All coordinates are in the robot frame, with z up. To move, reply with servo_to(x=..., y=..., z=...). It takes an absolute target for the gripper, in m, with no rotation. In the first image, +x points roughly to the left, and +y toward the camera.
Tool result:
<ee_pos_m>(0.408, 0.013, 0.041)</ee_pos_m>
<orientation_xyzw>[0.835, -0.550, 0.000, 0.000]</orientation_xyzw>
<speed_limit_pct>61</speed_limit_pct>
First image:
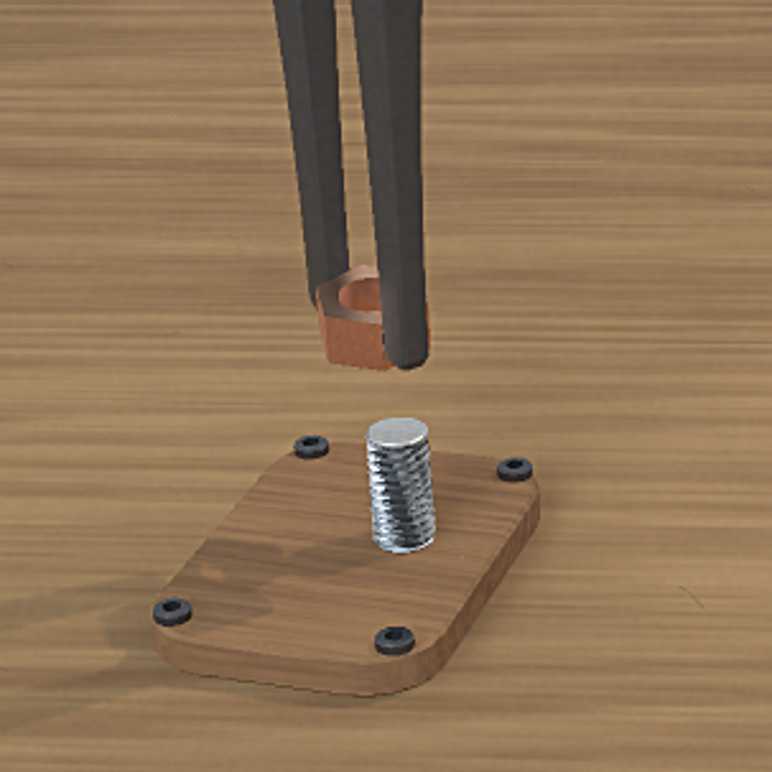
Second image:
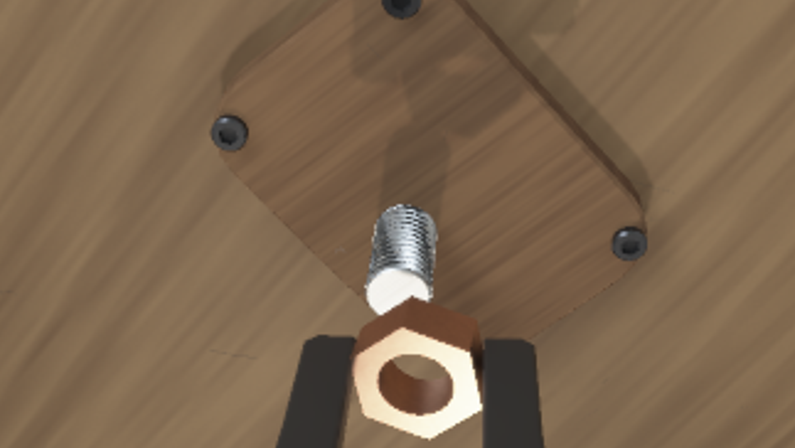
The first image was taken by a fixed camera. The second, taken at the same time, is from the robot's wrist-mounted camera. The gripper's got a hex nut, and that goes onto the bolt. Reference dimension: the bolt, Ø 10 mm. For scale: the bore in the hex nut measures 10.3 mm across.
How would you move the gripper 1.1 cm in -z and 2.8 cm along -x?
servo_to(x=0.380, y=0.013, z=0.030)

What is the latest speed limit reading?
61%
